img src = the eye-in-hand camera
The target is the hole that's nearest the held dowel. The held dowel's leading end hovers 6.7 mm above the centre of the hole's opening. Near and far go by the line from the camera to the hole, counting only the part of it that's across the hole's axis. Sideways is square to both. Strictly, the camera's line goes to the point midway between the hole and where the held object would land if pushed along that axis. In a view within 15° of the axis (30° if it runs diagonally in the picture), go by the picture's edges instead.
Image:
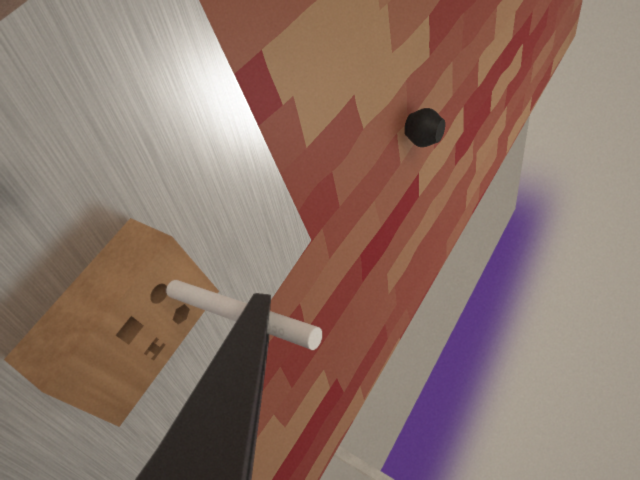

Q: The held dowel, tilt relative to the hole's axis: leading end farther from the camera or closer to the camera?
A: farther
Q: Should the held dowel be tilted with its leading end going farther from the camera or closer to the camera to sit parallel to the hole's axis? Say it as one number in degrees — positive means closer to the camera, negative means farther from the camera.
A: +8
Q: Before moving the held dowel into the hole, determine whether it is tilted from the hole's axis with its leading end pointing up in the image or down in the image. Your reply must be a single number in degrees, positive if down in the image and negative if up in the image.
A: +5
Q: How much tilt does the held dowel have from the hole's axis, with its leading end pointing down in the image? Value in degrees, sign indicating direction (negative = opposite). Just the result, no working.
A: +5
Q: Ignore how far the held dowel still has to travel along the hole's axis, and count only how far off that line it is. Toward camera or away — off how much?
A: 3.0 mm toward the camera.
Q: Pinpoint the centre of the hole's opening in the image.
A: [159, 293]
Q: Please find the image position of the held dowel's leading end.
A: [174, 288]
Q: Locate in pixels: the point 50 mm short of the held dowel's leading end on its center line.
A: [314, 338]
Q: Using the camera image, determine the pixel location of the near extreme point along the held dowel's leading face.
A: [167, 285]
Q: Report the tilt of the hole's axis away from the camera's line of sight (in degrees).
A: 47°
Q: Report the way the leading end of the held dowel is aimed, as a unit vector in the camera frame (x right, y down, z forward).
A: [-0.80, -0.16, 0.58]
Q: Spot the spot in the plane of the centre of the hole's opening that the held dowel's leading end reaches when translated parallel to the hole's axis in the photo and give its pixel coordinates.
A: [158, 280]
